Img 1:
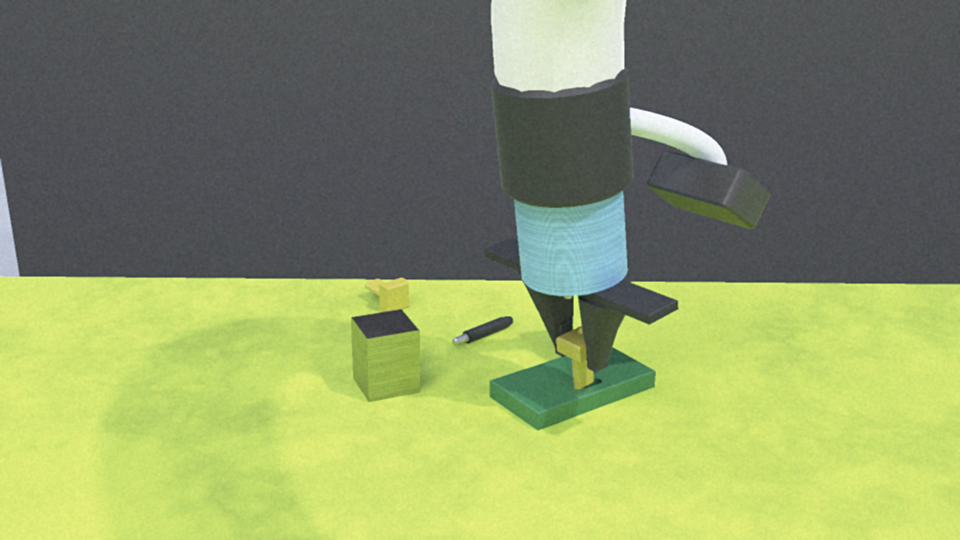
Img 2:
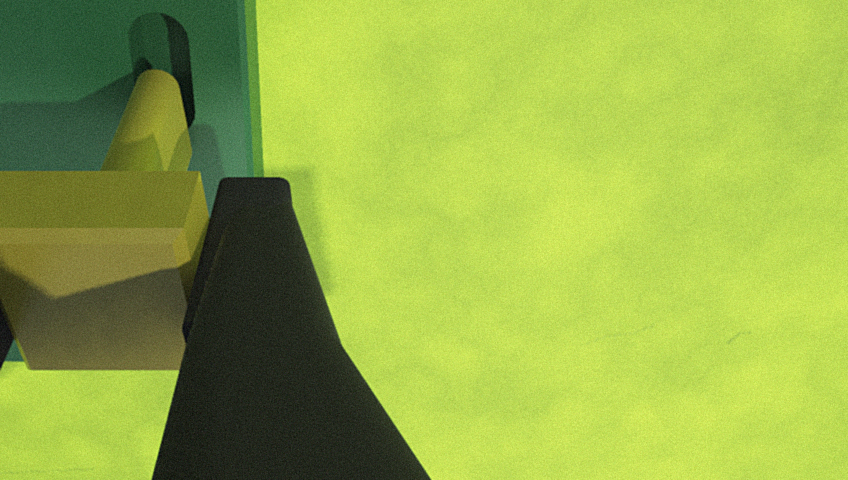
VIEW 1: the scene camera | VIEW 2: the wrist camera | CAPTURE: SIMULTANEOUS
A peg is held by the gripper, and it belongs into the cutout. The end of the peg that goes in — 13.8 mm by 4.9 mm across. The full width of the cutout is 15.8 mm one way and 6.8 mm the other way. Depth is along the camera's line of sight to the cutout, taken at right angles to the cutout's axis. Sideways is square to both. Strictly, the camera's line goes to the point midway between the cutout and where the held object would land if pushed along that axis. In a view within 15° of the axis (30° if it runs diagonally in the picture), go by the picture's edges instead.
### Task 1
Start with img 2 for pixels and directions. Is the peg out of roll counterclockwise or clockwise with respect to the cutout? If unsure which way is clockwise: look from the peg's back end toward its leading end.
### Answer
counterclockwise
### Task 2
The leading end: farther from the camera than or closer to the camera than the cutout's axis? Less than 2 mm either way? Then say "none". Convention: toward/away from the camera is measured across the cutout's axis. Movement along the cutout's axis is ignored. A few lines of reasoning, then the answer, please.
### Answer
Img 2: leading end at [165, 119], cutout at [162, 76]
Img 1: leading end at [583, 383], cutout at [590, 383]
Let g be the gap along the axis, d the offset away from img 2's camera, and s the offset to the right in img 2
s ≈ 2.1 mm
In img 2 it looks 4.6 mm out along the axis: 0.47 g + 0.88 d - 0.02 s = 4.6
In img 1 it looks -0.8 mm out along the axis: 0.88 g - 0.15 d - 0.45 s = -0.8
Solving: g = 1.0 mm, d = 4.8 mm
Answer: farther
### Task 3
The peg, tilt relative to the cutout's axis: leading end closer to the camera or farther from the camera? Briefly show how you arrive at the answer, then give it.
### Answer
If it were straight, the peg would be seen about 30° from end-on
It's seen about 38° from end-on
Its back end leans 38 - 30 = 8° farther from the camera, so its leading end points closer to the camera
Answer: closer
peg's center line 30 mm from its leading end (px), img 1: [580, 338]
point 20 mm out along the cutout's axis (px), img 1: [592, 352]
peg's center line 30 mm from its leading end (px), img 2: [101, 298]
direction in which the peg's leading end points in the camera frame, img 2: [0.00, -0.67, 0.74]
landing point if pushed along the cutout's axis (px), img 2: [166, 115]
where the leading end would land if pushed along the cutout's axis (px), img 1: [583, 385]
